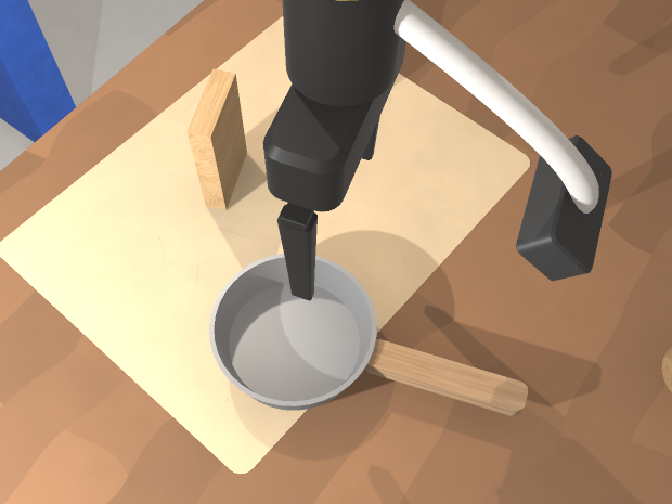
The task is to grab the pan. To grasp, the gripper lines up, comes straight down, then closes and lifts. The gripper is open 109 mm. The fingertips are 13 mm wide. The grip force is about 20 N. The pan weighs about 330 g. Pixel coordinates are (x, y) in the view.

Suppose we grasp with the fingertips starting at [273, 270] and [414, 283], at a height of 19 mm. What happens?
A finger hits the pan on the way in.
